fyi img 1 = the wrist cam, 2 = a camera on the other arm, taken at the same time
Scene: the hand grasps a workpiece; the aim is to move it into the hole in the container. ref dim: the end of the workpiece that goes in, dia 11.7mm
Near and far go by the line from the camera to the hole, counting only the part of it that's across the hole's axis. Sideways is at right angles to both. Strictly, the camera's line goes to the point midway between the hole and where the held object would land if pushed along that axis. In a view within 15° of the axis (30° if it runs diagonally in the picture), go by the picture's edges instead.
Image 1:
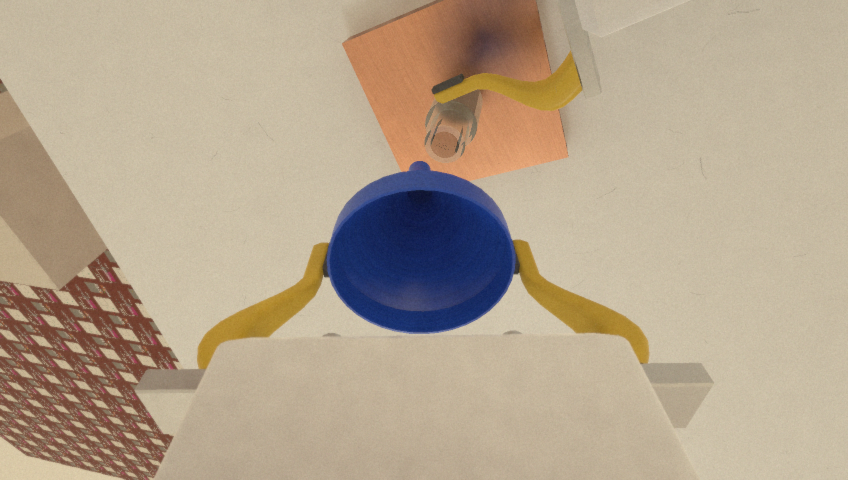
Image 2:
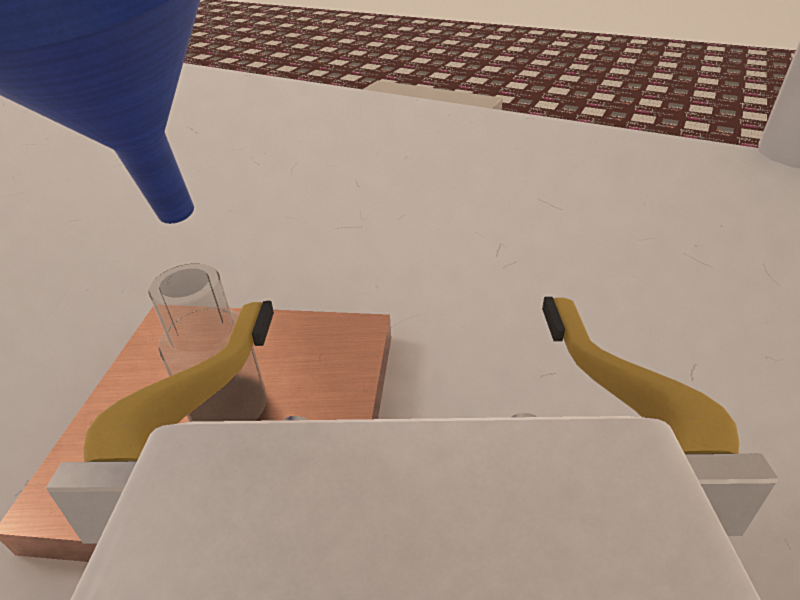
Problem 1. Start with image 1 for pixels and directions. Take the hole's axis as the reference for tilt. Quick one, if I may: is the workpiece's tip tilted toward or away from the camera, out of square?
Away
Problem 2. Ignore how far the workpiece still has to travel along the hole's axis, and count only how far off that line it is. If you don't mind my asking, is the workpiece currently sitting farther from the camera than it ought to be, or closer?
farther
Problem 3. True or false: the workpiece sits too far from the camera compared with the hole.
True
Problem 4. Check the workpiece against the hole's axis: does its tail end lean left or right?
Right
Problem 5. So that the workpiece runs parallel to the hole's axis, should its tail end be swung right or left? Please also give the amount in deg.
10° left
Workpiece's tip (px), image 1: (419, 170)
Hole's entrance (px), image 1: (444, 145)
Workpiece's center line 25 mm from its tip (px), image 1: (420, 200)
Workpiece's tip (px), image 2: (176, 211)
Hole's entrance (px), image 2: (184, 282)
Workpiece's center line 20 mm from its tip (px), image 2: (142, 146)
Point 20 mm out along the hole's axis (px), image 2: (160, 216)
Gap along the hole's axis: 16 mm
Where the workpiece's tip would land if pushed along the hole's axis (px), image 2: (193, 262)
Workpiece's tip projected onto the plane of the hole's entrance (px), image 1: (426, 152)
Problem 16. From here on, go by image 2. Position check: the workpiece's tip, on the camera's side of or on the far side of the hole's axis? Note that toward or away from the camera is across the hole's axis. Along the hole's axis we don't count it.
Far side
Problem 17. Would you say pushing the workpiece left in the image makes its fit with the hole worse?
No
